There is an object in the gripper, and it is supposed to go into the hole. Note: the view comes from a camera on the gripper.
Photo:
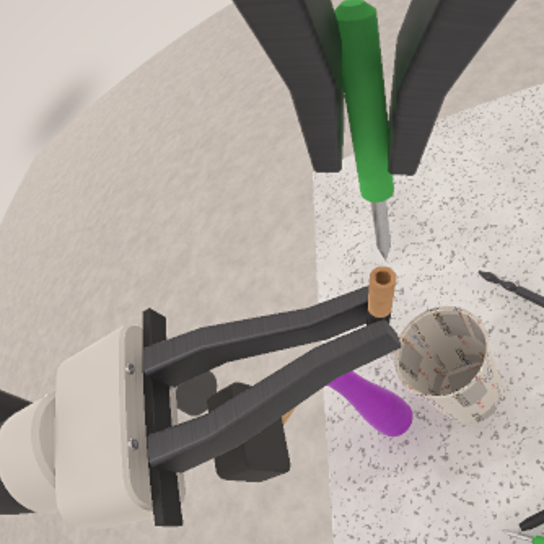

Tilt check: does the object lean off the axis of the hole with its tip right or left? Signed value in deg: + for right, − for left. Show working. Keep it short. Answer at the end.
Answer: Tip at (385, 258)
50 mm back along its center line: (366, 107)
If it were straight, that would be at (400, 113)
The difference has a component of 34.5 px left
At about 5.03 px/mm, that's 34.5 / 5.03 = 6.9 mm
Its rear end leans asin(6.9 / 50) = 8° that way, so its tip points right
Answer: +8
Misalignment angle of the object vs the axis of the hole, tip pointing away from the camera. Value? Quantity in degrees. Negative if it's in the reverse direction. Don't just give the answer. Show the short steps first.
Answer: If it were straight, the object would be seen about 36° from end-on
It's seen about 39° from end-on
Its rear end leans 39 - 36 = 3° away from the camera, so its tip points towards the camera
Answer: -3
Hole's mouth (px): (383, 277)
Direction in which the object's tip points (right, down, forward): [0.12, 0.49, 0.86]
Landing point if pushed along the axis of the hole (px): (383, 280)
